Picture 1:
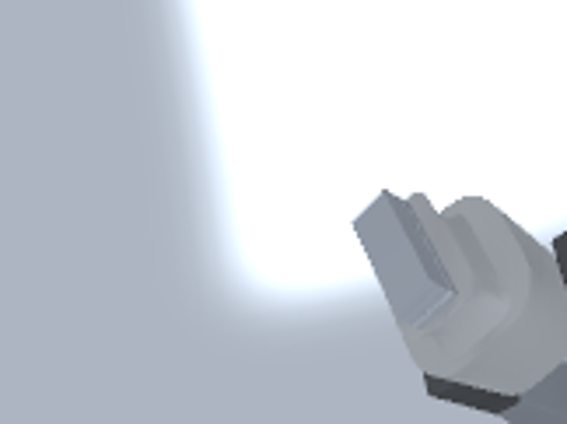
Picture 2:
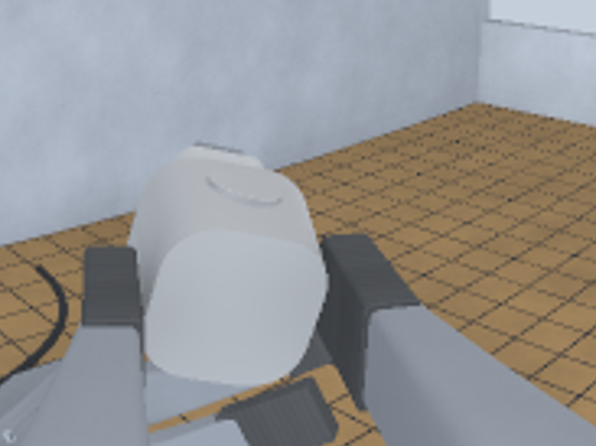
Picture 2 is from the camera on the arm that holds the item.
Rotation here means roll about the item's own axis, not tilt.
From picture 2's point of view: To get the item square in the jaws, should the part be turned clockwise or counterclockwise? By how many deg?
counterclockwise, 14.3°
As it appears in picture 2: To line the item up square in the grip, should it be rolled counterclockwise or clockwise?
counterclockwise
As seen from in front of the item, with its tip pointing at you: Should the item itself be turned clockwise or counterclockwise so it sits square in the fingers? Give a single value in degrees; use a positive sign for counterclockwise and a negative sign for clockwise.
-14.3
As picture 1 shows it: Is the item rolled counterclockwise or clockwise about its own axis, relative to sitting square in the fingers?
counterclockwise
